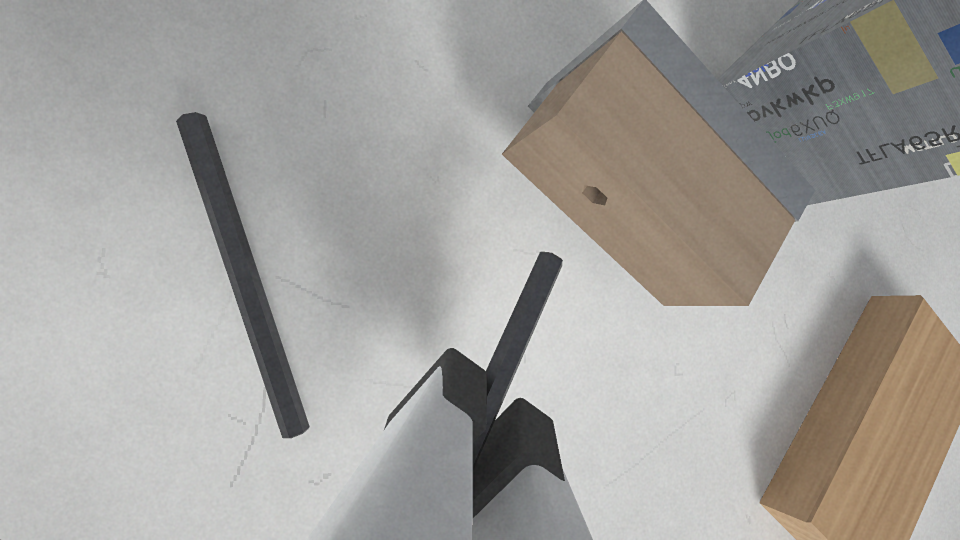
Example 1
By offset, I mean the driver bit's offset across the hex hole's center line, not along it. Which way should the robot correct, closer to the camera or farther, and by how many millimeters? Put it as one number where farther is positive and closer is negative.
-4 mm

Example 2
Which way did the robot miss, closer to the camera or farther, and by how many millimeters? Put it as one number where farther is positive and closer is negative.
+4 mm

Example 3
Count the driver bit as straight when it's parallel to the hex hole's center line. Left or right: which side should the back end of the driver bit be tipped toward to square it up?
Left

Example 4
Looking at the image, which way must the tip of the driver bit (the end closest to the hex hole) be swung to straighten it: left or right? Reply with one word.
right
